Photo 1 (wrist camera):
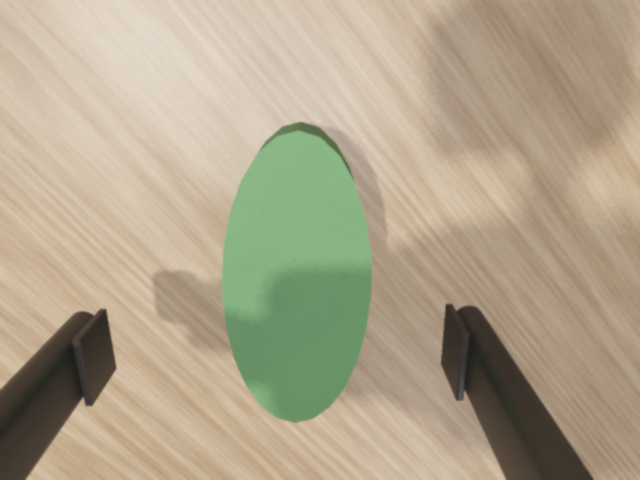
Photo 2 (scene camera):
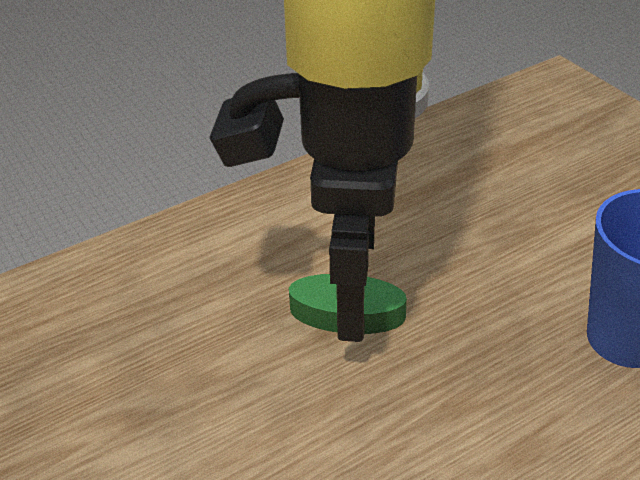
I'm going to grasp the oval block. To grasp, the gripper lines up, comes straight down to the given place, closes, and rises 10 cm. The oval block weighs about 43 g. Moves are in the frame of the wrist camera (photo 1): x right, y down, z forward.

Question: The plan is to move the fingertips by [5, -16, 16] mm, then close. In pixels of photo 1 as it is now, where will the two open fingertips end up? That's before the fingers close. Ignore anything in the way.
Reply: [155, 269] and [446, 265]

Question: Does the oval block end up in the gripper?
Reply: Yes
